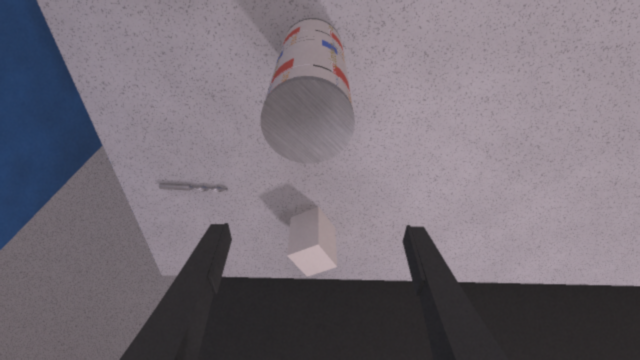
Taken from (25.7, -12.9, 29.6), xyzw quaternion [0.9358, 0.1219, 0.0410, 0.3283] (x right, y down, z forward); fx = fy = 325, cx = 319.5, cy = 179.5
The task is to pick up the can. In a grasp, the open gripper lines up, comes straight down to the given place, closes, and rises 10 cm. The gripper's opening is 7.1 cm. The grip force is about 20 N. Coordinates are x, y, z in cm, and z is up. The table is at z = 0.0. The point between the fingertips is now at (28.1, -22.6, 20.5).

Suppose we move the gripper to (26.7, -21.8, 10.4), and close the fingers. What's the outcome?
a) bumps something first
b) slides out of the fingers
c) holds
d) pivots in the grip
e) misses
c

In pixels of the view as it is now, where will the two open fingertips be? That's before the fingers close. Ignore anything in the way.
(243, 99) and (356, 100)
